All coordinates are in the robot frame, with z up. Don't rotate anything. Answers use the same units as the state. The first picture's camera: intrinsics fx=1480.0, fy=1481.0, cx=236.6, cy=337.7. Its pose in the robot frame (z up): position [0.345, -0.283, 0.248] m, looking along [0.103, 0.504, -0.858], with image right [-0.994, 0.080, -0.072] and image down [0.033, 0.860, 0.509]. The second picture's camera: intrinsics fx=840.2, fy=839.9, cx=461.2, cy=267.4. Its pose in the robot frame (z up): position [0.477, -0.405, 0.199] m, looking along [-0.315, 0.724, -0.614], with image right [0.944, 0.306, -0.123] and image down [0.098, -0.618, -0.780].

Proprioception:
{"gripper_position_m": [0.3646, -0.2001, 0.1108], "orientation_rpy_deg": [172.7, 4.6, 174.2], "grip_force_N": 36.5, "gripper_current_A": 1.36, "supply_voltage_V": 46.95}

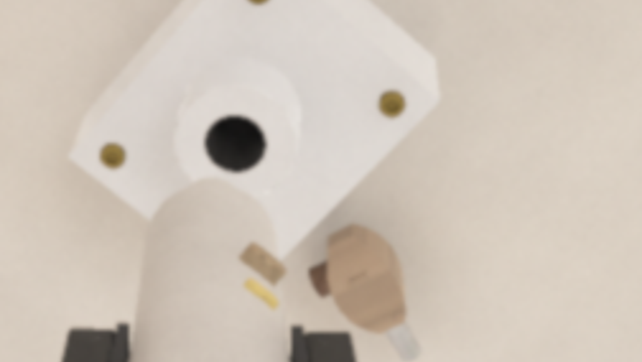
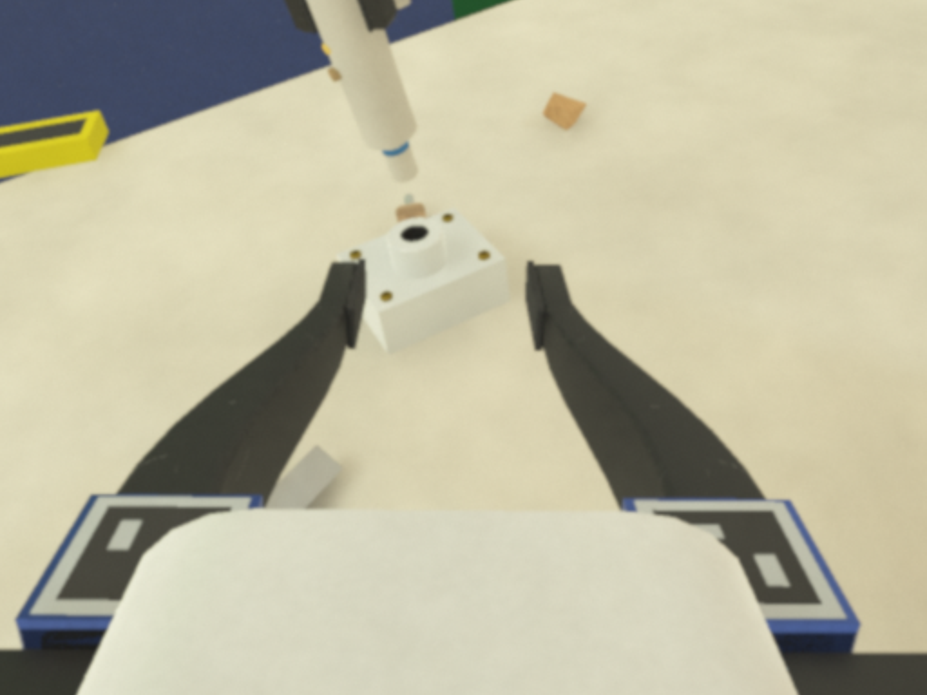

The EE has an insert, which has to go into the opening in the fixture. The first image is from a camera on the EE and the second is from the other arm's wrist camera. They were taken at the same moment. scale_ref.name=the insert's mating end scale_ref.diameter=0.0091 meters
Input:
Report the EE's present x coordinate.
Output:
0.3646
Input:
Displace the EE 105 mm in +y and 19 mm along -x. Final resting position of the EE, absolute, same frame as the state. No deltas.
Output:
[0.3456, -0.0951, 0.1108]
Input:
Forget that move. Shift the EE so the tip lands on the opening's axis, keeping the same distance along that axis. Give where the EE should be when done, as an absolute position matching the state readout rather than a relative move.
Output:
[0.3631, -0.1989, 0.1108]
